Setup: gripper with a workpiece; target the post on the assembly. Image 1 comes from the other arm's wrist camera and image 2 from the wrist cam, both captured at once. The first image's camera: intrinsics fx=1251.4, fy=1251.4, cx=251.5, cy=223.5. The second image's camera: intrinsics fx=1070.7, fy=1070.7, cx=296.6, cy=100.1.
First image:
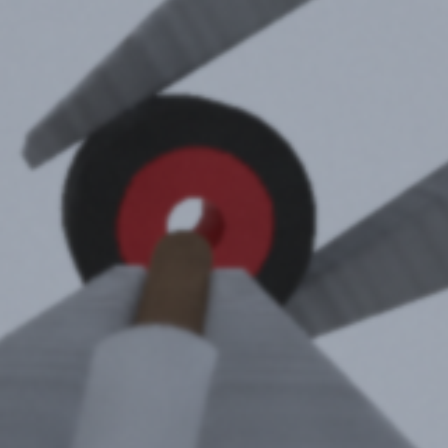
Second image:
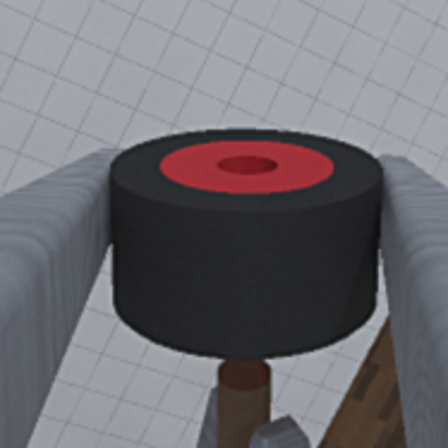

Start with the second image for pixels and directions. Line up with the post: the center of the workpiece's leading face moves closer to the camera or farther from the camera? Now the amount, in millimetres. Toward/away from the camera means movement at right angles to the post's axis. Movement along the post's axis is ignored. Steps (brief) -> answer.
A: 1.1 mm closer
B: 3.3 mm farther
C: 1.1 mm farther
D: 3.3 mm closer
The second image: leading end at (245, 300), post at (244, 372)
The first image: leading end at (196, 226), post at (182, 258)
Let g be the gap along the axis, d the offset away from the second image's camera, and s the offset to the right in the second image
s ≈ 0.0 mm
In the second image it looks 7.7 mm out along the axis: 0.75 g + 0.66 d = 7.7
In the first image it looks 3.9 mm out along the axis: 0.29 g - 0.59 d - 0.76 s = 3.9
Solving: g = 11.2 mm, d = -1.1 mm
Final answer: C
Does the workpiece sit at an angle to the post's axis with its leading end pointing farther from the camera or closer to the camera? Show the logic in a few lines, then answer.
Leading end at (245, 300)
10 mm back along its center line: (246, 216)
If it were straight, that would be at (246, 225)
The difference has a component of 11.7 px farther from the camera
At about 5.15 px/mm, that's 11.7 / 5.15 = 2.3 mm
Its rear end leans asin(2.3 / 10) = 13° that way, so its leading end points closer to the camera
Final answer: closer
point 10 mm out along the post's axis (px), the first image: (187, 234)
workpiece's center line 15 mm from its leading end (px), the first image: (177, 209)
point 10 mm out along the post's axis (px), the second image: (245, 303)
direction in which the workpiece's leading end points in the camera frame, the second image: [-0.02, 0.97, 0.24]
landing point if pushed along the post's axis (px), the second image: (244, 379)
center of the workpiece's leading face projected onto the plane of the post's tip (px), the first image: (192, 254)
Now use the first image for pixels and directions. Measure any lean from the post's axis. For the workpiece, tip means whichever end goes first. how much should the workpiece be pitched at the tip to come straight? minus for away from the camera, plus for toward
-8°
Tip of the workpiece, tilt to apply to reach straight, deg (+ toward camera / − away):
-8°
